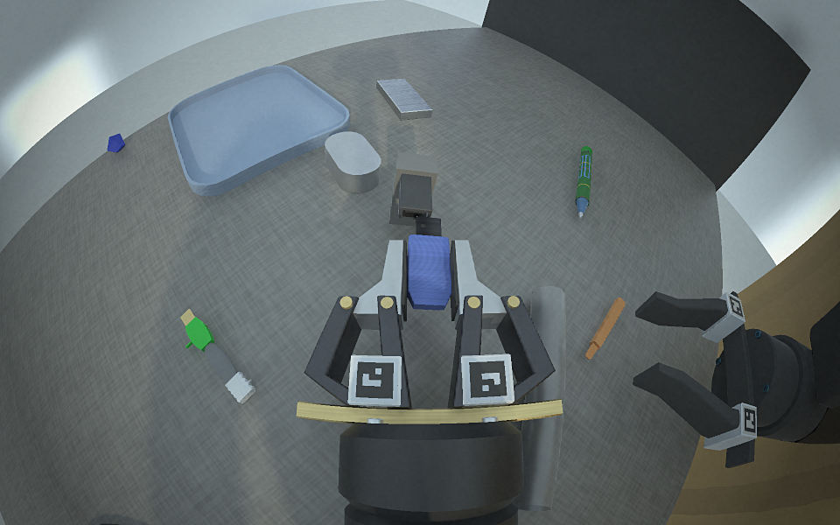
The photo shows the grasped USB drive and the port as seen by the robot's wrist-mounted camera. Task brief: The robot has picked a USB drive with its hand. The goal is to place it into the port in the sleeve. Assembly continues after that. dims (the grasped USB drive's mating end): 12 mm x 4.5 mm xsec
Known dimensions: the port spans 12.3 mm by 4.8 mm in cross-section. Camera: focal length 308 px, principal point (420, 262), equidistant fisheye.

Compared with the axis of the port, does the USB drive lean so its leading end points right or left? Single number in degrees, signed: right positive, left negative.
0
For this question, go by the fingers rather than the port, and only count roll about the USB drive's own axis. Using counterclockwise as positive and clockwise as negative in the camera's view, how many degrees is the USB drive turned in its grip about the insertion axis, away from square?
-7°
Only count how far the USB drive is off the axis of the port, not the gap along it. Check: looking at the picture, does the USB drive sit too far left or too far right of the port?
Too far right
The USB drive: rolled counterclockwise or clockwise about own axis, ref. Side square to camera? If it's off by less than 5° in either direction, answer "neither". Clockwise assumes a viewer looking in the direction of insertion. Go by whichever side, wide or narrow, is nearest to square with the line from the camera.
Clockwise
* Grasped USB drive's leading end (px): (427, 219)
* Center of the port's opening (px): (415, 214)
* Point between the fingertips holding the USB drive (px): (428, 251)
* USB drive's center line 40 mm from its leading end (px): (429, 294)
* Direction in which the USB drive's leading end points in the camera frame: [0.00, -0.85, 0.53]
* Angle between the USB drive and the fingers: 0°
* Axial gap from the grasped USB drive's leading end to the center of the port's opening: 2 mm
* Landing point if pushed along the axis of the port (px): (427, 216)
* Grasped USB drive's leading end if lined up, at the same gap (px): (414, 218)
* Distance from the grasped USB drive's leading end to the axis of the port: 6 mm
